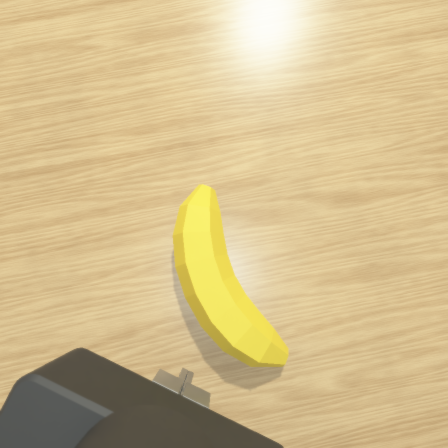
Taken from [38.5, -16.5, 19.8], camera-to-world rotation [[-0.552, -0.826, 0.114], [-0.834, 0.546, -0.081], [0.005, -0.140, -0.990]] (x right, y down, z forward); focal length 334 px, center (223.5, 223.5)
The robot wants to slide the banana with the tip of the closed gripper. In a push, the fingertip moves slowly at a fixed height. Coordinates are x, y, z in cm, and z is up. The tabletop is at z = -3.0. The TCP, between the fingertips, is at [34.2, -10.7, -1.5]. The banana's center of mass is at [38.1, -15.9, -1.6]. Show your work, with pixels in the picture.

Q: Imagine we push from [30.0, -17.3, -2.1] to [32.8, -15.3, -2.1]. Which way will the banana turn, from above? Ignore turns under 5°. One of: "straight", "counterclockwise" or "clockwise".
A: Center of mass: [218, 282]
Path: [307, 379] to [256, 358]
Looking along the push, its line passes 3.5 cm left of the center of mass.
Pushing on the left turns it clockwise.
Answer: clockwise
